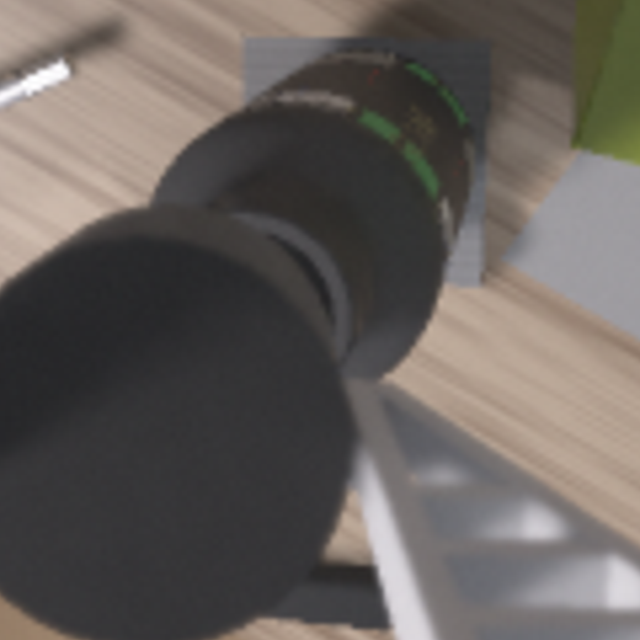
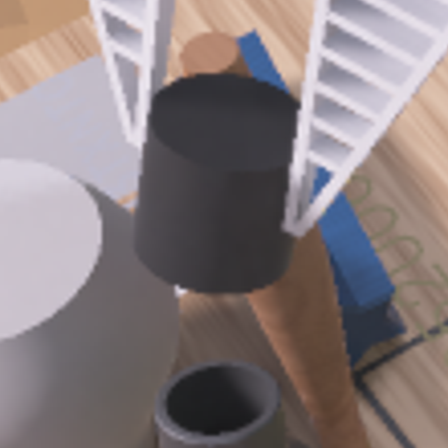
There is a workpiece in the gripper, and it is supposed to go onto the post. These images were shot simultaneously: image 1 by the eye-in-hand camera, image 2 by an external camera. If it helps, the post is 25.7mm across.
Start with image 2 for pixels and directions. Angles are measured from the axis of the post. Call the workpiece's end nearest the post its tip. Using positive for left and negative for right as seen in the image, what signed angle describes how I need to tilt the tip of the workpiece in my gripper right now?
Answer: -13°

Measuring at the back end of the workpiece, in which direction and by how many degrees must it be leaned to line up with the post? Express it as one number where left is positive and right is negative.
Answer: +13°

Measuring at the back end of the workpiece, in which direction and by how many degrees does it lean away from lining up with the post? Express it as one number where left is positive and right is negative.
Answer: -13°

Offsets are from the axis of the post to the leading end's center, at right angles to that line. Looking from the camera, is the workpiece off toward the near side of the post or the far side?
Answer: Far side

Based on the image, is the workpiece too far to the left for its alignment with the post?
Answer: No
